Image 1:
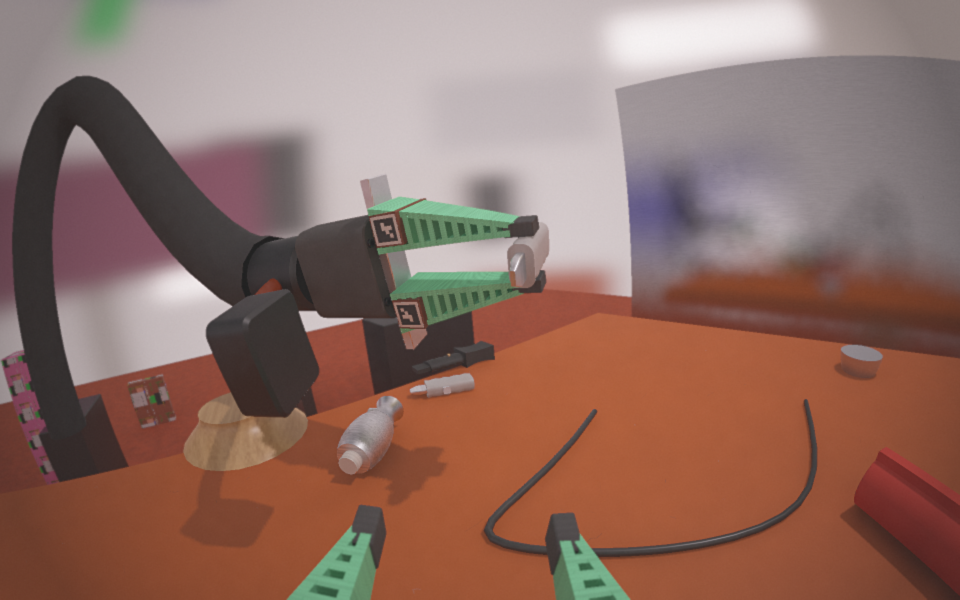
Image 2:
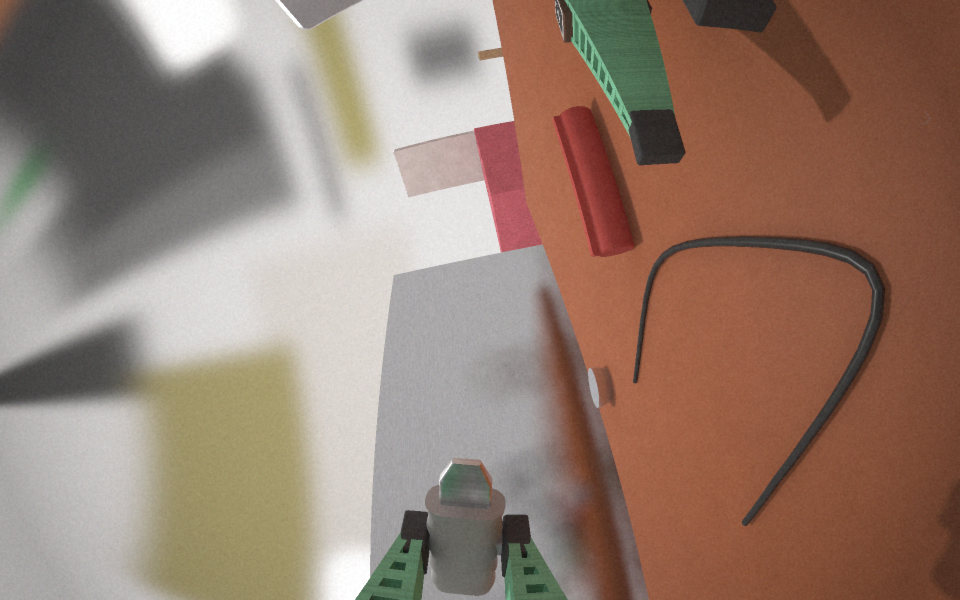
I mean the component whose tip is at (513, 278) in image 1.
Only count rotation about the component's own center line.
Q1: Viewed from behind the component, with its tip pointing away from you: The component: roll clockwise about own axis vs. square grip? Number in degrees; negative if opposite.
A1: -4

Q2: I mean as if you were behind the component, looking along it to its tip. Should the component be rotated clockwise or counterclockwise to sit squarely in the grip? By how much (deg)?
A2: clockwise, 4°

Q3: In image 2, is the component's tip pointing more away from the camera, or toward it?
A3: toward
